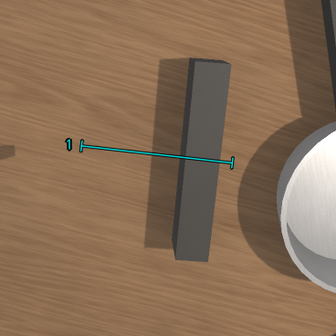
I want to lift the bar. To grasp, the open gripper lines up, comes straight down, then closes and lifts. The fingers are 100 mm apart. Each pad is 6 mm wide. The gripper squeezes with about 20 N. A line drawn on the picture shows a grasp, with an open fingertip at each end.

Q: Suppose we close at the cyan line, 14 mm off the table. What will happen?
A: It's held firmly, and lifts cleanly.
